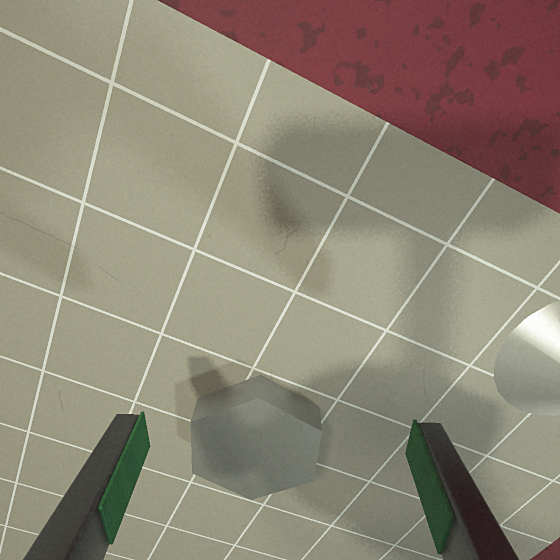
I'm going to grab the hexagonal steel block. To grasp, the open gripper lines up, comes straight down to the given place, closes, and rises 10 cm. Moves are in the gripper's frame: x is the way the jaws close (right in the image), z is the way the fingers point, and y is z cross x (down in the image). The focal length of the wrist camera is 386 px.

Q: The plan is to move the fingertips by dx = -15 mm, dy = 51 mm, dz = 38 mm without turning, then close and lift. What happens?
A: It's held firmly, and lifts cleanly.

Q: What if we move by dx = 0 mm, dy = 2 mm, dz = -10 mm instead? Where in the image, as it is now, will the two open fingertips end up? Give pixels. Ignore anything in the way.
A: (136, 463) and (418, 472)

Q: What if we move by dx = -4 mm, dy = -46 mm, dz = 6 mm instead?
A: (113, 273) and (415, 281)

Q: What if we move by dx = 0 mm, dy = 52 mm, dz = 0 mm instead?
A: (167, 538) and (383, 544)

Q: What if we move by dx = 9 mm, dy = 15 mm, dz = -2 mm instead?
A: (181, 471) and (431, 478)

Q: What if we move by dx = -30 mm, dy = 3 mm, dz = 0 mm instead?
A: (46, 434) and (303, 441)

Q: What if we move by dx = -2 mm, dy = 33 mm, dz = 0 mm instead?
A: (155, 504) and (385, 510)
